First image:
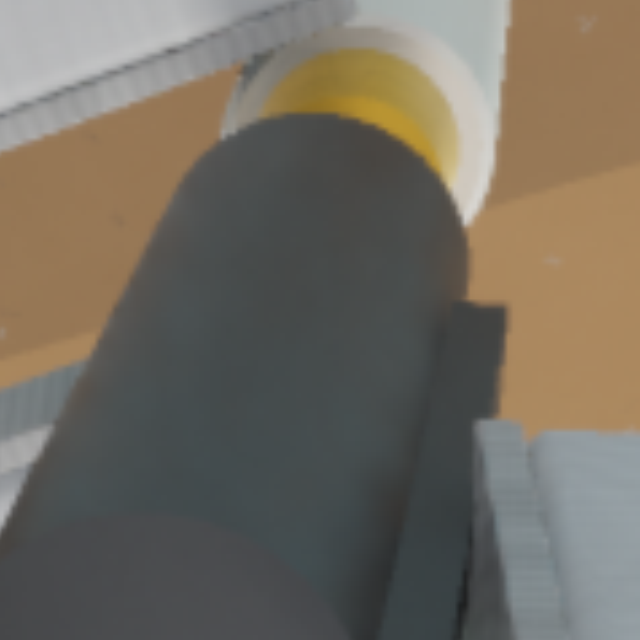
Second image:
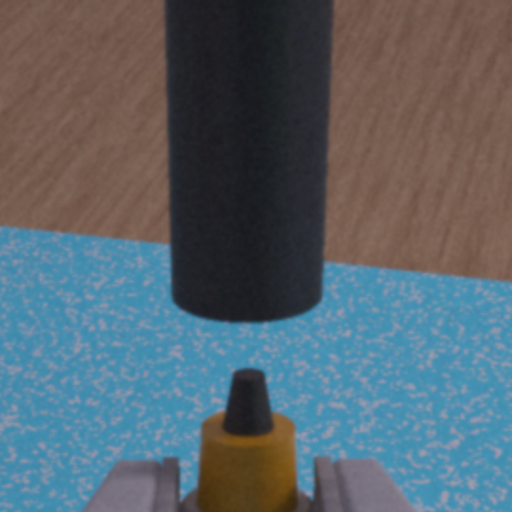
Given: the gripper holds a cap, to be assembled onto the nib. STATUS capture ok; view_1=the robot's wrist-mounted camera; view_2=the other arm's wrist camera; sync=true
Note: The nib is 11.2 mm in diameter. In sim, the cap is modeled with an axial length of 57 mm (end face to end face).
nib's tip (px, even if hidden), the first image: (339, 221)
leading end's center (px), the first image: (313, 263)
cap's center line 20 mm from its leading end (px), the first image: (268, 389)
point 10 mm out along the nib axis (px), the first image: (326, 275)
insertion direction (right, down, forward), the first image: [0.16, -0.36, 0.92]
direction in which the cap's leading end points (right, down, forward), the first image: [0.18, -0.37, 0.91]
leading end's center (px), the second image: (246, 297)
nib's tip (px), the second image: (248, 373)
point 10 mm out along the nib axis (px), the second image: (250, 279)
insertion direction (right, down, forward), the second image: [0.02, 0.87, 0.49]
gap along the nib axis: 8.3 mm
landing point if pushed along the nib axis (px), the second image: (245, 376)
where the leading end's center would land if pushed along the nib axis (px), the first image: (324, 219)
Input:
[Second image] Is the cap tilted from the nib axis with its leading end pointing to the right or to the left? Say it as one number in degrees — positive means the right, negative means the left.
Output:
0
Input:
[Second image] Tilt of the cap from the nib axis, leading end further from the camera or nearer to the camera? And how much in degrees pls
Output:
2 degrees further
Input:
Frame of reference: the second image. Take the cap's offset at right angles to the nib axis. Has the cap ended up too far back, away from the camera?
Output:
No
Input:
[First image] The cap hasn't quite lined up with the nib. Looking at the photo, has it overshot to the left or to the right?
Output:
It has overshot to the left.
